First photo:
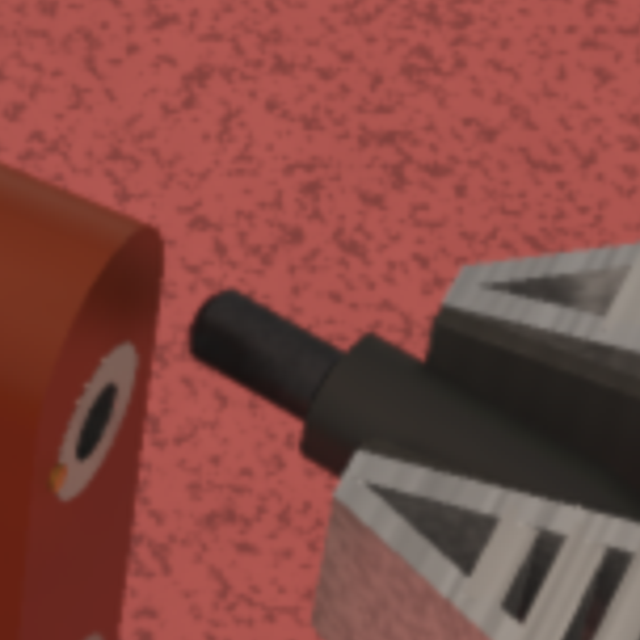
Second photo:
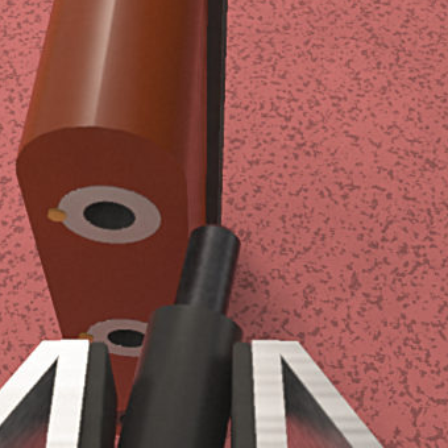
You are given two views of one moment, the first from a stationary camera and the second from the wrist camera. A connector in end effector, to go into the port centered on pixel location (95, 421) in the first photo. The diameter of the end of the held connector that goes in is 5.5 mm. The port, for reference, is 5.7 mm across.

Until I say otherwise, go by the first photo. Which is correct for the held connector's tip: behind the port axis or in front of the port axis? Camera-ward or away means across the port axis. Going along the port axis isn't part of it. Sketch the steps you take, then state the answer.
The first photo: tip at (203,317), port at (95,421)
The second photo: tip at (216,233), port at (109,215)
Let g be the gap along the axis, d the offset away from the first photo's camera, and s the offset downward in the first photo
s ≈ -9.1 mm
In the first photo it looks 3.8 mm out along the axis: 0.96 g + 0.27 d + 0.01 s = 3.8
In the second photo it looks 11.5 mm across the axis (right is positive): 0.78 d - 0.63 s = 11.5
Solving: g = 2.0 mm, d = 7.4 mm
So: Behind
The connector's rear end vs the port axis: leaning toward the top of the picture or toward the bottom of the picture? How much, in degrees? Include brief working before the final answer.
Tip at (203,317)
20 mm back along its center line: (454,461)
If it were straight, that would be at (474,433)
The difference has a component of 34.6 px toward the bottom of the picture
At about 15.33 px/mm, that's 34.6 / 15.33 = 2.3 mm
Its rear end leans asin(2.3 / 20) = 7° that way, so its tip points toward the top of the picture
So: Down, 7°
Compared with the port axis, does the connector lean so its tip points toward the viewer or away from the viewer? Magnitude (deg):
Away, 5°
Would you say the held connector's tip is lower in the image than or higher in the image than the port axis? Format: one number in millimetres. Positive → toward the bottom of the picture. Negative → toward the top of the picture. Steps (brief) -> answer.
Tip at (203,317), port at (95,421)
Gap along the axis ≈ 2.0 mm
Pushed straight in, it lands at (177,306)
Its miss has a component of 138.1 px toward the top of the picture
Scale that way ≈ 15.12 px/mm
Offset = 138.1 / 15.12 = 9.1 mm
So: -9.1
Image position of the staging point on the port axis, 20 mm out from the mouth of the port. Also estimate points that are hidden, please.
(371,542)
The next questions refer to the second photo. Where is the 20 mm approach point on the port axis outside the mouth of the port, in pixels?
(83,394)
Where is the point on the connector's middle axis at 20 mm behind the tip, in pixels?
(177,417)
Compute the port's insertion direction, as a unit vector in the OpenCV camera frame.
[0.06, -0.78, 0.63]
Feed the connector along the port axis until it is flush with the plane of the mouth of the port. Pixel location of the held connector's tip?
(217,218)
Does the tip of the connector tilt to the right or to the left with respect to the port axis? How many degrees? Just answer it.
Right, 8°
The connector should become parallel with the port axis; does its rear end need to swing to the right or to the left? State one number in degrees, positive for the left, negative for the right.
-8
